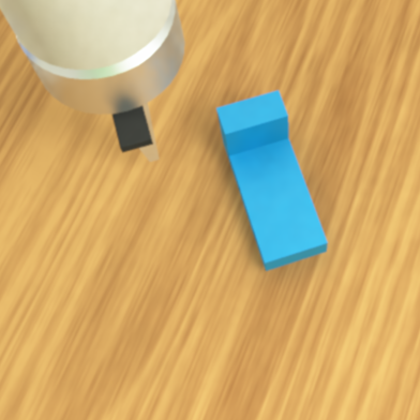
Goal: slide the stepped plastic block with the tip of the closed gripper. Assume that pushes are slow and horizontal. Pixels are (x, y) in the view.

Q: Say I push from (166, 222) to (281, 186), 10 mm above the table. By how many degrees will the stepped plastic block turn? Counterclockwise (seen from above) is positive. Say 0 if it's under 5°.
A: 21
